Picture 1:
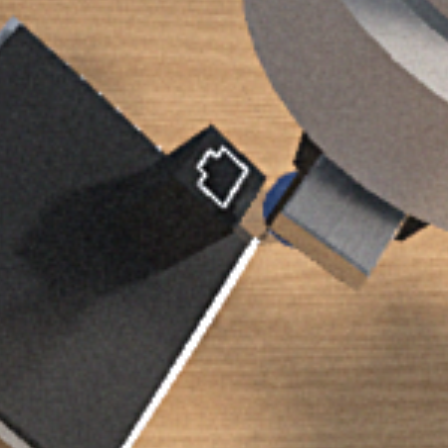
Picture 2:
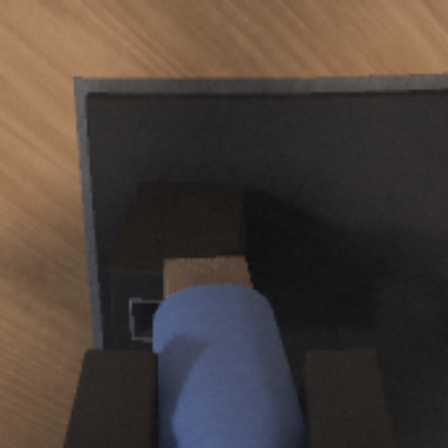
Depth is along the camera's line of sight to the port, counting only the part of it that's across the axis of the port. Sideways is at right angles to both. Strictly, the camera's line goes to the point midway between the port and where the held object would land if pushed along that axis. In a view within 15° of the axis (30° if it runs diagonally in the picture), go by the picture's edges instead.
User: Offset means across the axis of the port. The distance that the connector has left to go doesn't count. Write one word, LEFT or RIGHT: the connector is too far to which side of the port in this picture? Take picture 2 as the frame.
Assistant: RIGHT
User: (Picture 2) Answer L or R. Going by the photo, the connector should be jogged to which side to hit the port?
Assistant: L
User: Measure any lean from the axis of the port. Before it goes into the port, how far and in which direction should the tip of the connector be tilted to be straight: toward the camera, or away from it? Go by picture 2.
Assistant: 6° toward the camera
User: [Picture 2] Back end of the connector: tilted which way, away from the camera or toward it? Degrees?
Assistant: Toward the camera, 6°
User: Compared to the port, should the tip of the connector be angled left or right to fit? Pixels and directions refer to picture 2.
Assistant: Right.
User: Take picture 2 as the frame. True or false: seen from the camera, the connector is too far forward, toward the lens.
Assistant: True
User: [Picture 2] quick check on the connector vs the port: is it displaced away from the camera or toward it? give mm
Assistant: toward the camera, 11 mm
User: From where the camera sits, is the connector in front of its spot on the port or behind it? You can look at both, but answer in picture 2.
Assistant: in front
